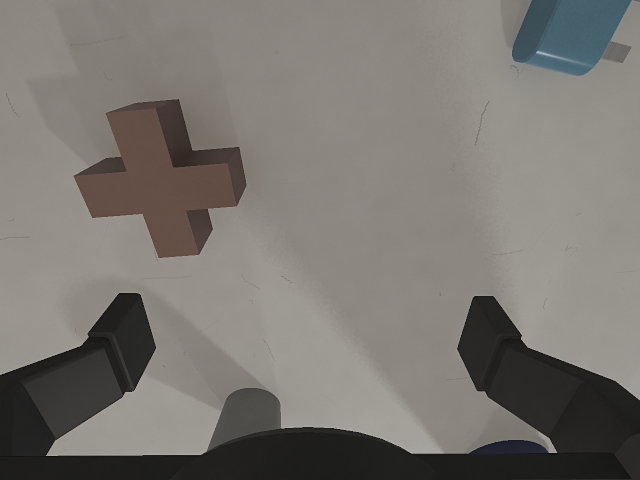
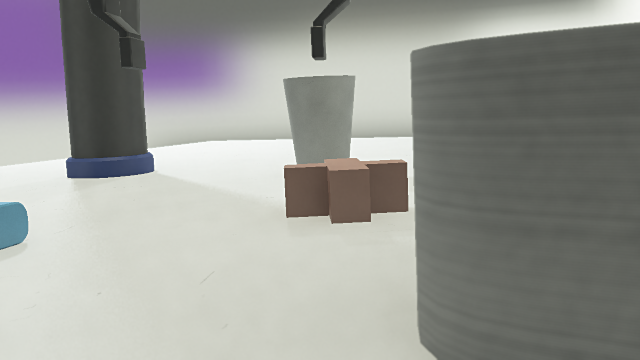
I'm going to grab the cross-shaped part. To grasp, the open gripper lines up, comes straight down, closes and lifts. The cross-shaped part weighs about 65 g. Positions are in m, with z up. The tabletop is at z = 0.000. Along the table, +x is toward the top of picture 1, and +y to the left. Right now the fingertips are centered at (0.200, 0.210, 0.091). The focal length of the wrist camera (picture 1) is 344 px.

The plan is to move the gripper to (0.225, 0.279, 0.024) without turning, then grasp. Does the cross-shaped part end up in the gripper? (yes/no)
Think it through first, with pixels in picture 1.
Open fingertips: (45, 184) and (276, 188)
Their height above the table: 0.024 m
Way in: clear.
The fingers overlap it by 0.004 m from their tips.
Width at the pads: 0.071 m
Once gripped, the pads press on it head-on.
Weight: about 65 g
Center of mass: (168, 181), 0.001 m horizontally from the middle of where it's gripped
The pads can hold that.
Answer: yes

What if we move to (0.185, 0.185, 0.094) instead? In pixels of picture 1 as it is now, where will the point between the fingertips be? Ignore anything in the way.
(379, 358)

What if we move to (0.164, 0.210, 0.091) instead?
(310, 390)

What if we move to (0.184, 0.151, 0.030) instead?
(422, 261)

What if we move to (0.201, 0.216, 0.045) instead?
(295, 251)
